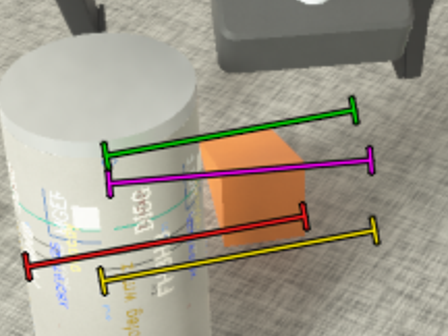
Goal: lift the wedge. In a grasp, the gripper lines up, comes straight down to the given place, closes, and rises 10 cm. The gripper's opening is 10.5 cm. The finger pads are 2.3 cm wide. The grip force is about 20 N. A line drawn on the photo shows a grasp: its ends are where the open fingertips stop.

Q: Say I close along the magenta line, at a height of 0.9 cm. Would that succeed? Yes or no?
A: Yes
